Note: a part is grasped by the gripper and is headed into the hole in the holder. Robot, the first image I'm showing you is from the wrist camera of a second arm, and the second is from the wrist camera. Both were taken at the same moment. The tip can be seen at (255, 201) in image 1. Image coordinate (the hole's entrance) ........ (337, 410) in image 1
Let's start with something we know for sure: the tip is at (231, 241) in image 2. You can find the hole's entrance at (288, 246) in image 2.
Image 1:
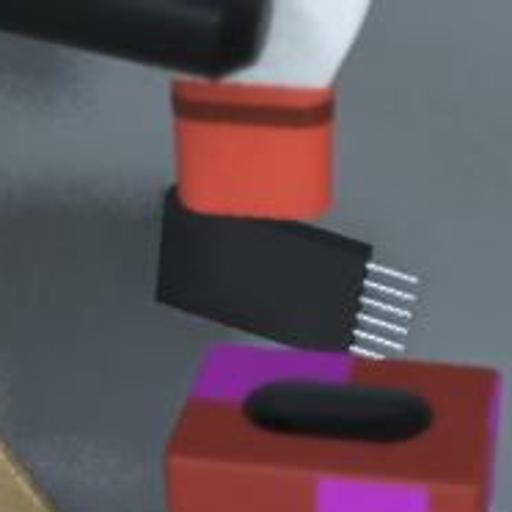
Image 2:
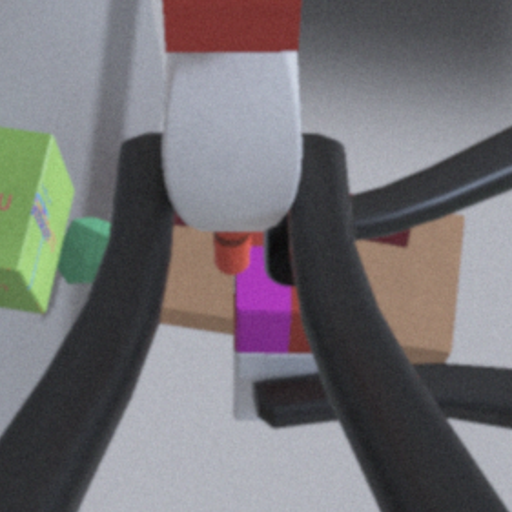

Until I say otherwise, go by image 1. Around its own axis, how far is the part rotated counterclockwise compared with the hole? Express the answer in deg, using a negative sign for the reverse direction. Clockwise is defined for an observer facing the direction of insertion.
0

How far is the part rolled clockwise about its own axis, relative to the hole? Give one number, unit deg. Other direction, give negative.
0

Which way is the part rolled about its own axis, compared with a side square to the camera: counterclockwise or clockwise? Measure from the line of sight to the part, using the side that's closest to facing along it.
Clockwise

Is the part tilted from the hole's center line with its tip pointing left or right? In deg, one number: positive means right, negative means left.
0

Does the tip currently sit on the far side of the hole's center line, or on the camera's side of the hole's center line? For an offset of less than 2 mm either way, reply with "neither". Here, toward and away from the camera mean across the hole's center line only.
Far side

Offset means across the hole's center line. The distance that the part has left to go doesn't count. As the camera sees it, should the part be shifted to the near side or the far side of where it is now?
the near side

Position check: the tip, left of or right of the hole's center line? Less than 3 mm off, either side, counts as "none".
Left

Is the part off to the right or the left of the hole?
It's off to the left.
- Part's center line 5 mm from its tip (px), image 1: (253, 133)
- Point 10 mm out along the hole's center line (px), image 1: (337, 283)
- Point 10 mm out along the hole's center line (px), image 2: (292, 204)
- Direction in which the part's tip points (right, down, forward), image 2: [0.04, 0.61, 0.79]
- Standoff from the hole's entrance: 11 mm
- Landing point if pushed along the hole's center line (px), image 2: (231, 289)
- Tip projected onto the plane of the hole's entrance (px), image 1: (260, 341)
